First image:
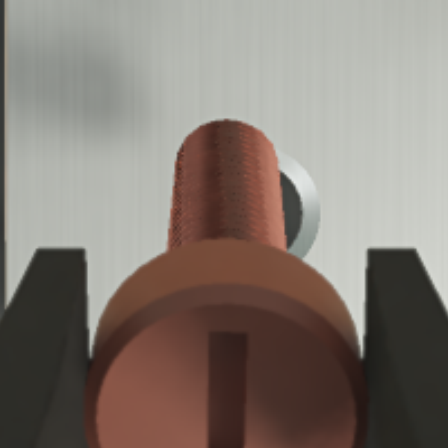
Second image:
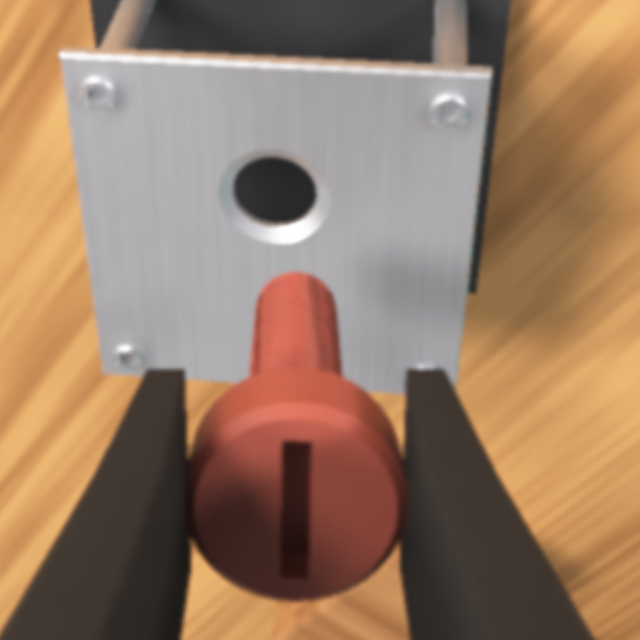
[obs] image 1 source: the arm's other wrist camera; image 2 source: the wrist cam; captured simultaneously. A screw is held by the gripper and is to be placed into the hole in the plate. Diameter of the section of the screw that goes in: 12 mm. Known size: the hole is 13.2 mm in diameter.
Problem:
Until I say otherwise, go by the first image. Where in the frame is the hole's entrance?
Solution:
[252, 213]

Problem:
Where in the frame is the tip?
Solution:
[226, 166]

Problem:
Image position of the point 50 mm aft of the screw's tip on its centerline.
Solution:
[226, 365]

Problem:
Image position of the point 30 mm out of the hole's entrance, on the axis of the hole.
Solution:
[285, 221]

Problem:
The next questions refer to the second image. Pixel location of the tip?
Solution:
[295, 309]

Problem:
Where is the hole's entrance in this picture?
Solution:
[273, 197]

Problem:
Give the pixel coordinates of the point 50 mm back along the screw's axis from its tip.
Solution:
[295, 466]

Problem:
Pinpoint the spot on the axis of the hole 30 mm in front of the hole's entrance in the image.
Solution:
[249, 322]

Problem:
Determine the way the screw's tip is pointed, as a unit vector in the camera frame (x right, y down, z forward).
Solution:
[0.00, -0.35, 0.94]

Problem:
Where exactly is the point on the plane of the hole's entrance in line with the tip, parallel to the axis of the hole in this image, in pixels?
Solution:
[308, 230]

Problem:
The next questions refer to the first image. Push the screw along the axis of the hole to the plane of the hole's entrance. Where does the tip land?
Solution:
[210, 166]

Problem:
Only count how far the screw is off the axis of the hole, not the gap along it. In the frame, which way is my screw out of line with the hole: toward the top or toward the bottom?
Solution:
top

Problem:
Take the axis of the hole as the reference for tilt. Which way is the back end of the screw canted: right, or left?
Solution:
It's canted left.

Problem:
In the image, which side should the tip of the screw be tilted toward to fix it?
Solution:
Left

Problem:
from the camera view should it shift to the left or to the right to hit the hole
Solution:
to the right

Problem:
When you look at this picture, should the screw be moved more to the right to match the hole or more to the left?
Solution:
right

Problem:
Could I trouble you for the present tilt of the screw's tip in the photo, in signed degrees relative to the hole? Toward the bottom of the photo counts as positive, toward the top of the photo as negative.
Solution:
-20°
